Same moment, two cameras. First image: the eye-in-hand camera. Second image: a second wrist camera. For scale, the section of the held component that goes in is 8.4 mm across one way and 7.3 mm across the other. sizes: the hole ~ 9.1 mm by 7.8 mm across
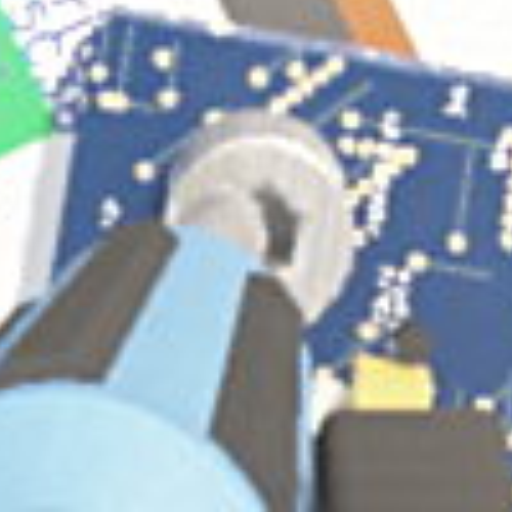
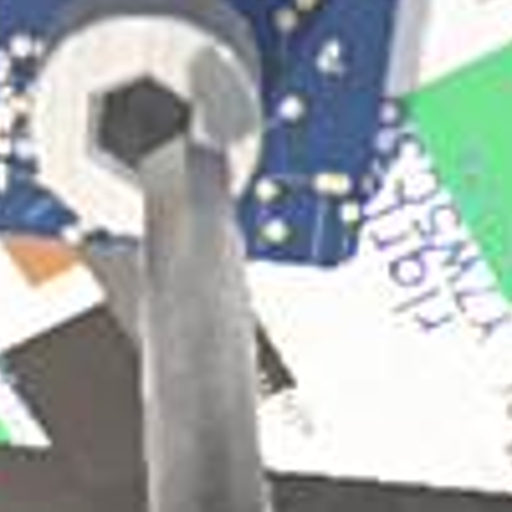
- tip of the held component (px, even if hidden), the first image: (226, 227)
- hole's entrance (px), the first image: (259, 237)
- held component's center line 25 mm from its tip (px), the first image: (214, 257)
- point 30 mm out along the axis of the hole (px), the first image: (267, 347)
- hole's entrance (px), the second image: (145, 130)
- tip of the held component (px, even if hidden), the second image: (187, 174)
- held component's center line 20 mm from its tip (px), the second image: (197, 331)
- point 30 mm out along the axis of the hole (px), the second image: (128, 301)
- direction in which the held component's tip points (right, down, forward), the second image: [-0.09, -0.75, 0.65]
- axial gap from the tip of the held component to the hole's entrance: 4.1 mm
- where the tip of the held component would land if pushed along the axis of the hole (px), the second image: (188, 153)
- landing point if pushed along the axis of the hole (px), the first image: (225, 214)

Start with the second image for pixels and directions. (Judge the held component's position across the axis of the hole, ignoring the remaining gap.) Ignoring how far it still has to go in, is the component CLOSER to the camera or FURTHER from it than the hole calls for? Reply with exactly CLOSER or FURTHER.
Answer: FURTHER

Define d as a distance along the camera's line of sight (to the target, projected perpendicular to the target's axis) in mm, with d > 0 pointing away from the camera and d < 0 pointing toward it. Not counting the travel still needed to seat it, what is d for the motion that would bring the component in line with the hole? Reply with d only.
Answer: -1.6

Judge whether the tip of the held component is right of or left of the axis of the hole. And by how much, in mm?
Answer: 3.7 mm right

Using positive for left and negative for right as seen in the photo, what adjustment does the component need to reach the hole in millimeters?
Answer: +3.7 mm

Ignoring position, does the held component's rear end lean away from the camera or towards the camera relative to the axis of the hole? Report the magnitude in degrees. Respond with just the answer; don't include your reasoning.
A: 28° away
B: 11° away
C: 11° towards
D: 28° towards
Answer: B

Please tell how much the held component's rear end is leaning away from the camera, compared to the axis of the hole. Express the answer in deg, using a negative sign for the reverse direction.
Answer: 11

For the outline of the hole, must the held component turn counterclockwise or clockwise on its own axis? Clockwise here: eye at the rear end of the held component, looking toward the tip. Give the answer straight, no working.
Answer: clockwise

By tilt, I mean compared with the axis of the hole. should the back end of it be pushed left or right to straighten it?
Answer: left

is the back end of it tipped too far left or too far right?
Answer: right

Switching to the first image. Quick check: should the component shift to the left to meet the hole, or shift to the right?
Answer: It should shift to the right.

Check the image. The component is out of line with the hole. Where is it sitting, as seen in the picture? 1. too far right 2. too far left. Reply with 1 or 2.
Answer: 2
